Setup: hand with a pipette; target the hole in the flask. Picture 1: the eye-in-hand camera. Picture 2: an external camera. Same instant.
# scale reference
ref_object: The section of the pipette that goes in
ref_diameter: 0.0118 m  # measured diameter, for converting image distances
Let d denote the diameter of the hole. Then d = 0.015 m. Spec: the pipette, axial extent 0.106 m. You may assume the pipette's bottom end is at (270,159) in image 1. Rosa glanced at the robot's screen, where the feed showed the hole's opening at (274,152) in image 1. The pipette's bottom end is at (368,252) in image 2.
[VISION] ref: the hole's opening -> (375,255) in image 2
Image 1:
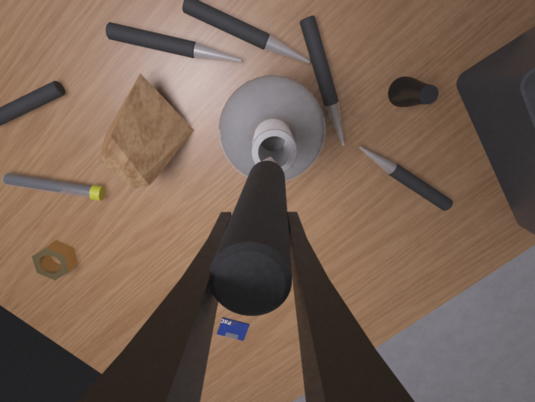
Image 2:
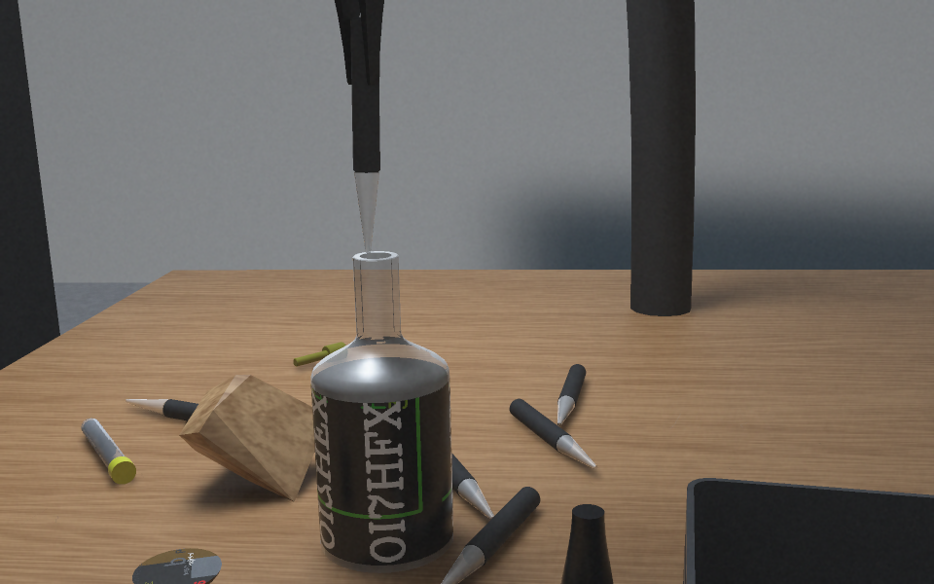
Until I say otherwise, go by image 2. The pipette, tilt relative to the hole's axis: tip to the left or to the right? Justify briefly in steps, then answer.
Tip at (368,252)
50 mm back along its center line: (366,145)
If it were straight, that would be at (363,145)
The difference has a component of 3.0 px to the right
At about 2.19 px/mm, that's 3.0 / 2.19 = 1.4 mm
Its tail end leans asin(1.4 / 50) = 2° that way, so its tip points to the left
Final answer: Left
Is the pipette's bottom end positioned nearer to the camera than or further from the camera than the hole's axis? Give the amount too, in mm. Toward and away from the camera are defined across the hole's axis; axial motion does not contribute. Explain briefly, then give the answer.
Image 2: tip at (368,252), hole at (375,255)
Image 1: tip at (270,159), hole at (274,152)
Let g be the gap along the axis, d the offset away from image 2's camera, and s the offset to the right in image 2
s ≈ -3.4 mm
In image 2 it looks 1.4 mm out along the axis: 0.98 g + 0.2 d = 1.4
In image 1 it looks -2.3 mm across the axis (right is positive): -0.73 d + 0.68 s = -2.3
Solving: g = 1.4 mm, d = 0.0 mm
Final answer: 0.0 mm
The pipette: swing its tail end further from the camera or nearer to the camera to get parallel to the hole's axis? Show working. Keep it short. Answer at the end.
If it were straight, the pipette would be seen about 79° from end-on
It's seen about 83° from end-on
Its tail end leans 83 - 79 = 4° further from the camera, so its tip points nearer to the camera
Final answer: Nearer
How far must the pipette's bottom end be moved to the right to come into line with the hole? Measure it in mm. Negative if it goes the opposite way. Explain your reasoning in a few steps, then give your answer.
Tip at (368,252), hole at (375,255)
Gap along the axis ≈ 1.5 mm
Pushed straight in, it lands at (368,255)
Its miss has a component of 7.3 px to the left
Scale that way ≈ 2.13 px/mm
Offset = 7.3 / 2.13 = 3.4 mm
Final answer: 3.4
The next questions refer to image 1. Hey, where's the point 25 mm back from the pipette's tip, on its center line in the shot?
(268,170)
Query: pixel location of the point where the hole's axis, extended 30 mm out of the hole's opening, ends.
(276,169)
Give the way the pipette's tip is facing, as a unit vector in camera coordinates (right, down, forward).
[0.04, -0.29, 0.96]
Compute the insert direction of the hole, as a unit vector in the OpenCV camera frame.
[0.00, -0.35, 0.94]
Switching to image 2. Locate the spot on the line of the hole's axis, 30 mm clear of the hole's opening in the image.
(372,192)
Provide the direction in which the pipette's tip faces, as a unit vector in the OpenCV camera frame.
[0.00, 0.99, 0.17]
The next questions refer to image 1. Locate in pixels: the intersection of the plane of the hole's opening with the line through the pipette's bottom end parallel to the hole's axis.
(269,158)
